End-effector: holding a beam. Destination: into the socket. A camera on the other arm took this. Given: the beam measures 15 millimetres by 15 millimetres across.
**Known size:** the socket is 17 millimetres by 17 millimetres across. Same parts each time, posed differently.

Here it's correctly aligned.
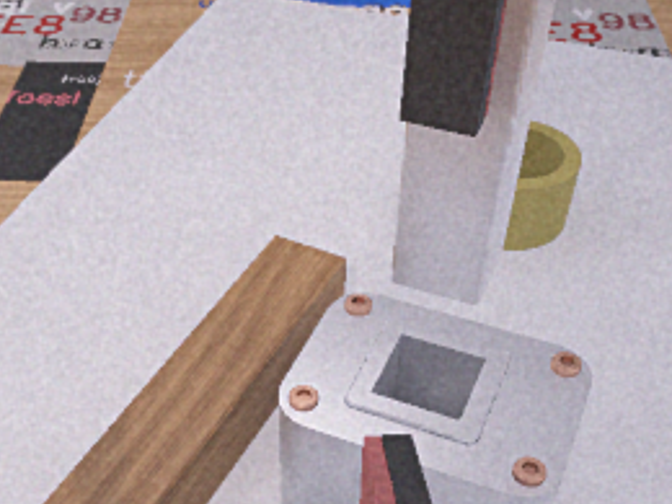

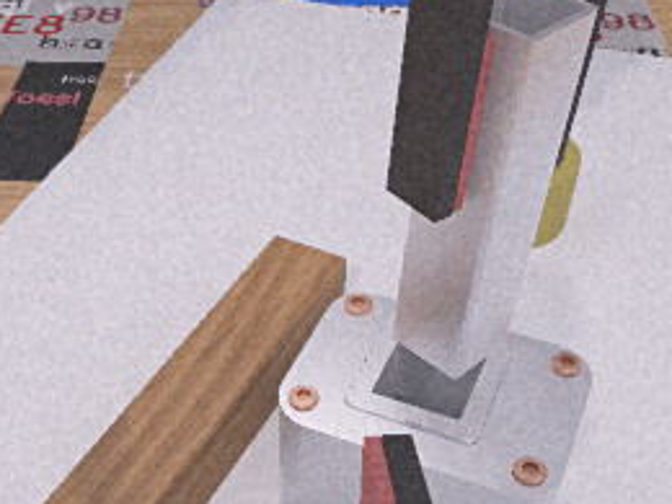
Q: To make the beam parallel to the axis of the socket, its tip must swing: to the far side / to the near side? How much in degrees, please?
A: far side, 1°
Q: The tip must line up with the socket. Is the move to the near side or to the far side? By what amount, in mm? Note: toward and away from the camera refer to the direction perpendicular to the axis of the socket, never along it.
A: far side, 0.5 mm
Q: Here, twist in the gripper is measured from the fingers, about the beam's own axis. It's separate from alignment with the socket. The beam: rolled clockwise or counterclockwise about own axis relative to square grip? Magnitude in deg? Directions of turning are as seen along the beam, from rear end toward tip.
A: counterclockwise, 6°
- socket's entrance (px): (429, 375)
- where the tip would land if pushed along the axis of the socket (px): (441, 379)

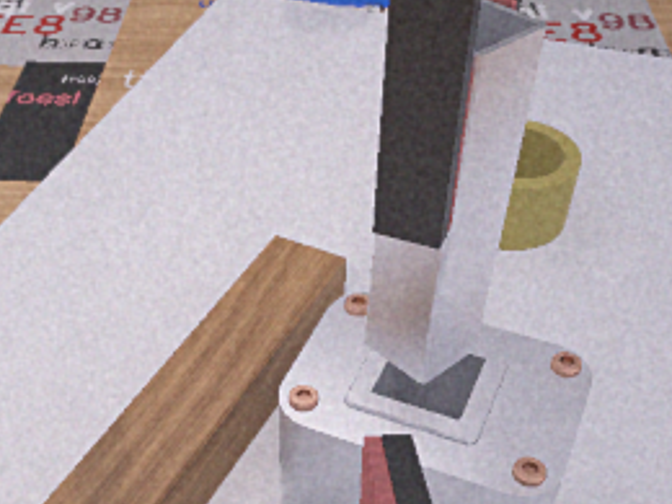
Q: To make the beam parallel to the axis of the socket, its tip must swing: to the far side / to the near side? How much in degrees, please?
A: far side, 2°
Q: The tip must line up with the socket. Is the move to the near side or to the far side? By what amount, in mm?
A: near side, 0.7 mm
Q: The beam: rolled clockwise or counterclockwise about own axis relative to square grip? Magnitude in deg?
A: clockwise, 24°
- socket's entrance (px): (429, 375)
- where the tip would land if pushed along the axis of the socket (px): (416, 370)

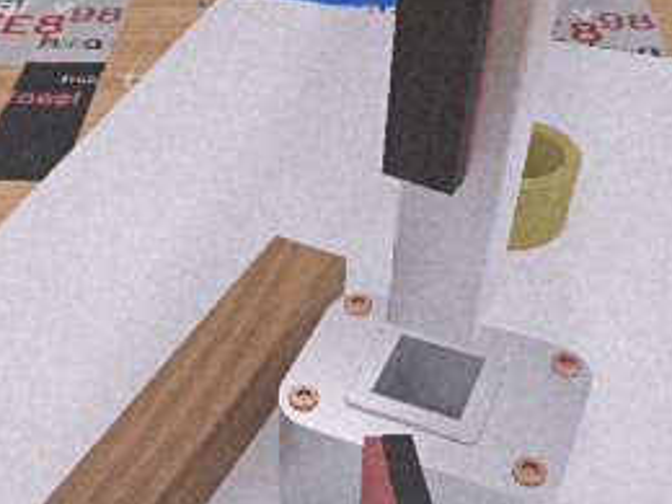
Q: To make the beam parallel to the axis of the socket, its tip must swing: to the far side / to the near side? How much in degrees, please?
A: near side, 1°
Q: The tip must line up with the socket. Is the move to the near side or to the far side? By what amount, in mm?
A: far side, 2.7 mm
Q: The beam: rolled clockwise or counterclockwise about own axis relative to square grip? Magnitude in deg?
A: counterclockwise, 5°
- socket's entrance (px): (429, 375)
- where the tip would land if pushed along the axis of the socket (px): (429, 385)

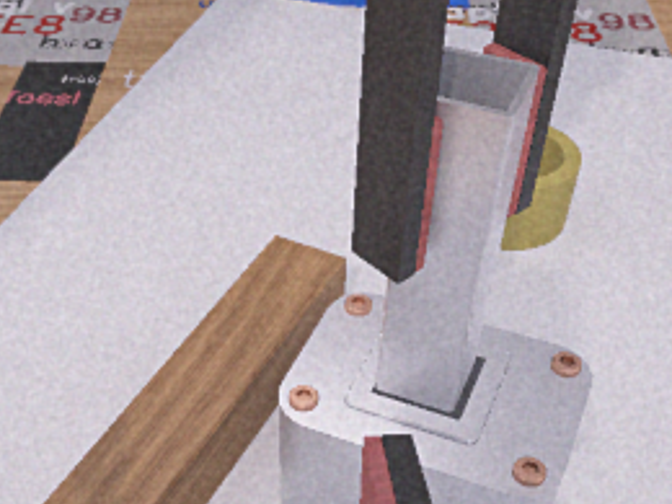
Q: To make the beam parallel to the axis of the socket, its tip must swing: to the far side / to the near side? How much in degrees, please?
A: 0°
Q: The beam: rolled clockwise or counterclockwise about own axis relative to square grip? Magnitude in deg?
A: counterclockwise, 26°
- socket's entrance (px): (429, 375)
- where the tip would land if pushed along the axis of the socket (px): (425, 375)
